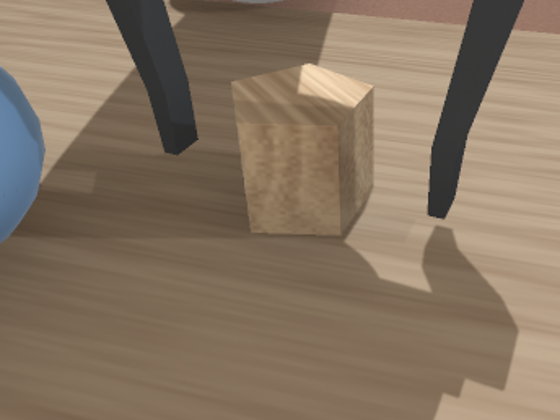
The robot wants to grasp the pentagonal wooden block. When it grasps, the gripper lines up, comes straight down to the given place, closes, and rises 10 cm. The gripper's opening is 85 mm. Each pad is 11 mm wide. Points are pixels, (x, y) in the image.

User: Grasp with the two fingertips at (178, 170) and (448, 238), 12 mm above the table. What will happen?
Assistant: It slips out as the fingers close.
